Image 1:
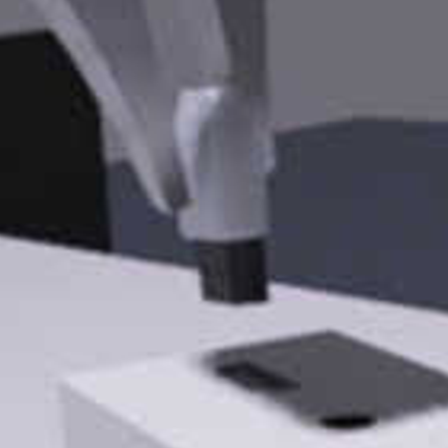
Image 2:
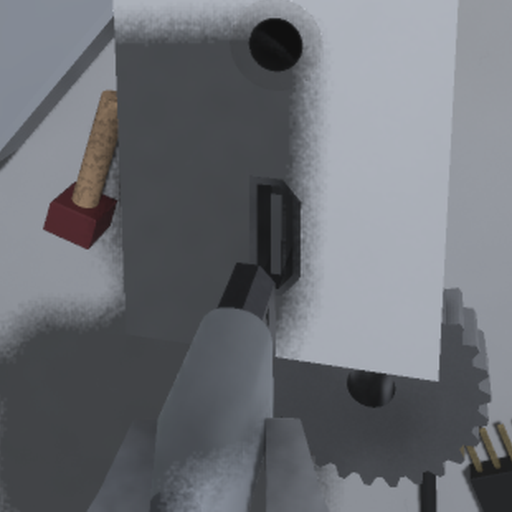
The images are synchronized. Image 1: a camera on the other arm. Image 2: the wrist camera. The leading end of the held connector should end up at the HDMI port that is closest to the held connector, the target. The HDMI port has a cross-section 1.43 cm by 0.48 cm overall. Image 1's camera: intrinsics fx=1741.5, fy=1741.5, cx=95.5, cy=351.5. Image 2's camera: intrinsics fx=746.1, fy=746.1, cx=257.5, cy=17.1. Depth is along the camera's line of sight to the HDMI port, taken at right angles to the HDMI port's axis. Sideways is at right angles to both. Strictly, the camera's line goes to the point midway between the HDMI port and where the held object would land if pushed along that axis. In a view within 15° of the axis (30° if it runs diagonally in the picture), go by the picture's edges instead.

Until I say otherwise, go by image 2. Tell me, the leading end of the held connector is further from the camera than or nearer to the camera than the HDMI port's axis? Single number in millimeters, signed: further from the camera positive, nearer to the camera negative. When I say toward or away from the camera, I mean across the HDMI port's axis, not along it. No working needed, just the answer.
5

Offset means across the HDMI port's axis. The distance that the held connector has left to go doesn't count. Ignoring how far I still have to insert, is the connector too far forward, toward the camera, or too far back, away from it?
It's too far back.

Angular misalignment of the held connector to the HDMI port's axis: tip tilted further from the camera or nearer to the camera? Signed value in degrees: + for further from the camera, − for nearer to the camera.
-5

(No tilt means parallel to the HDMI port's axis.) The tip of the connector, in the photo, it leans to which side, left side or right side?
left

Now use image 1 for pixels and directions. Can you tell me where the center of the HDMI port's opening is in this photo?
[252, 377]

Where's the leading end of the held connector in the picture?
[232, 301]

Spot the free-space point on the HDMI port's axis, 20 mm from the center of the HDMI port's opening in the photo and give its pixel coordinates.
[243, 229]

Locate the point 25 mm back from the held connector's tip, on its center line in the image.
[211, 114]

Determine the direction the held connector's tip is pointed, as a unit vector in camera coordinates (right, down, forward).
[0.12, 0.98, 0.15]

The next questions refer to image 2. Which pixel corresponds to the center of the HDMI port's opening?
[274, 237]

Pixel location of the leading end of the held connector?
[257, 314]

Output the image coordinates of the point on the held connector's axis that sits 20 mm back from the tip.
[208, 454]

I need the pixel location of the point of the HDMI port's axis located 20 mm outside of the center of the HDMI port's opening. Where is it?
[234, 328]

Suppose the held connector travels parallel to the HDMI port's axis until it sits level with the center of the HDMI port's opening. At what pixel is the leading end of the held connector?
[274, 273]

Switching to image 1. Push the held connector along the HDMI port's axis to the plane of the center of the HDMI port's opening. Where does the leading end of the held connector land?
[236, 370]
